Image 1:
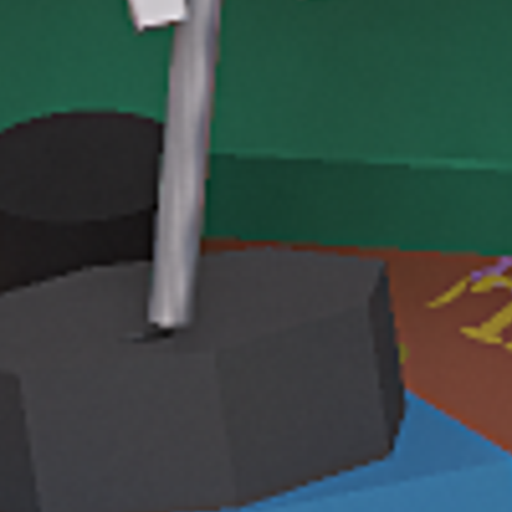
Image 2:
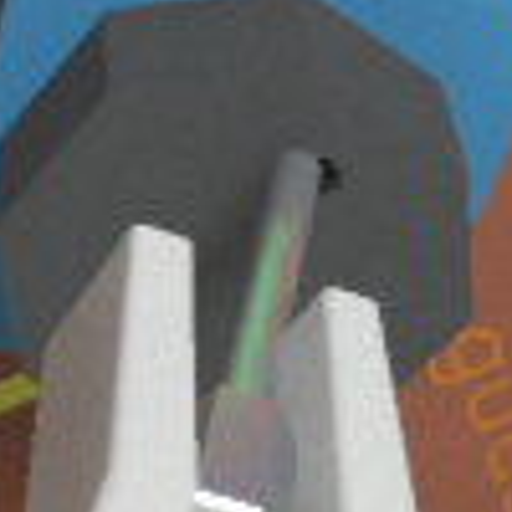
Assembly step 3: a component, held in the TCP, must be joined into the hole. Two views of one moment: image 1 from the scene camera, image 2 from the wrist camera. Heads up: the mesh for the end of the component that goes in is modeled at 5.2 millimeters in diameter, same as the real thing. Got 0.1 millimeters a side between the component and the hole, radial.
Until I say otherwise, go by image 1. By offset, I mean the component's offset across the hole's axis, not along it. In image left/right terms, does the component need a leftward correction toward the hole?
Yes
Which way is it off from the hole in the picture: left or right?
Right
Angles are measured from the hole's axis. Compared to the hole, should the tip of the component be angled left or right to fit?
Right.
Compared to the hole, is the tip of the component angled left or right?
Left.
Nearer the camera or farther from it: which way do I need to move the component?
Farther from it.
